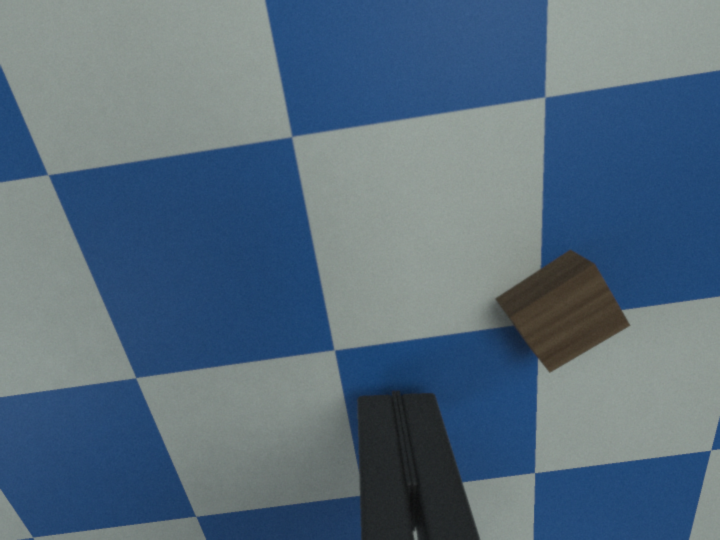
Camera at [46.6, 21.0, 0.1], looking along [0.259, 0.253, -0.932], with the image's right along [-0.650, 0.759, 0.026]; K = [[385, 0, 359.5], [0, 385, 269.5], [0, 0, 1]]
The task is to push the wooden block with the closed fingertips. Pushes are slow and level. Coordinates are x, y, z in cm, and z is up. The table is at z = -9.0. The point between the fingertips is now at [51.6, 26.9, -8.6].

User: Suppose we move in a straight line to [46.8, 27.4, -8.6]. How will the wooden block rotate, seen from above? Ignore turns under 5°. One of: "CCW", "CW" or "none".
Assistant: CW

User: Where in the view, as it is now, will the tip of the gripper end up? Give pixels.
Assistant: [535, 301]
